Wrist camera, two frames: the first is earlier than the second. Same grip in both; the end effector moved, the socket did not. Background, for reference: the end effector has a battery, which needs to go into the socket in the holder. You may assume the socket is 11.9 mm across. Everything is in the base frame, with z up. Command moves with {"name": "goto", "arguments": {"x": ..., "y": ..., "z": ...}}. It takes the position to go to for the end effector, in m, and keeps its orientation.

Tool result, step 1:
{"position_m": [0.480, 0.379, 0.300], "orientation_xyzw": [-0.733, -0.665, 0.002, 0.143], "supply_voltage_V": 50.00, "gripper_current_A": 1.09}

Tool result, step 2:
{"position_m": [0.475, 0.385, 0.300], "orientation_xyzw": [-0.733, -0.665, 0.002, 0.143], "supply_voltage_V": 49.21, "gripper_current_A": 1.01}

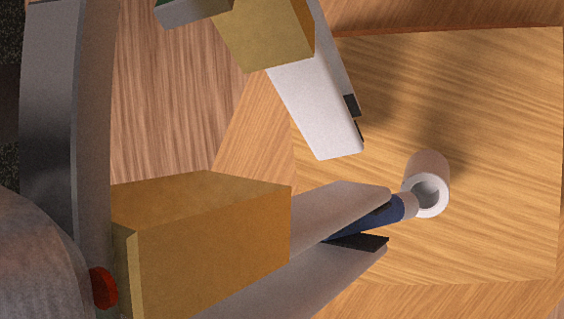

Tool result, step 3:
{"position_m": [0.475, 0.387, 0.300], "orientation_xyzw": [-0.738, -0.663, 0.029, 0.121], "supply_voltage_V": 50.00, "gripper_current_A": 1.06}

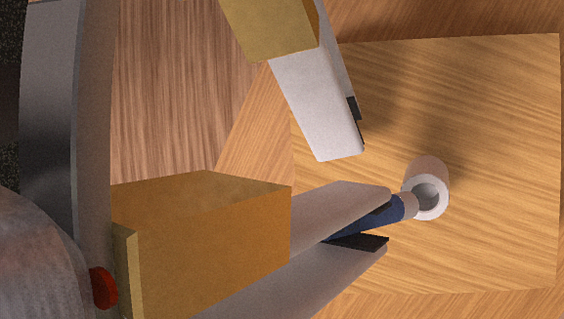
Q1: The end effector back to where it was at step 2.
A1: {"name": "goto", "arguments": {"x": 0.475, "y": 0.385, "z": 0.300}}
